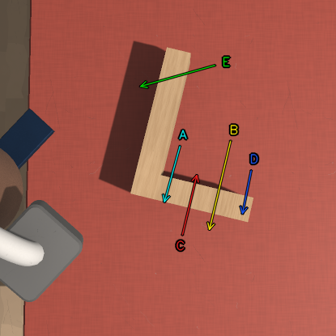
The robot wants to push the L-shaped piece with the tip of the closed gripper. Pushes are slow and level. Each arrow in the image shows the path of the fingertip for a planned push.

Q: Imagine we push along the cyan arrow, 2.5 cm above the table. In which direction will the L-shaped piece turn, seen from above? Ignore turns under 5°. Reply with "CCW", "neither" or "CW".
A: neither
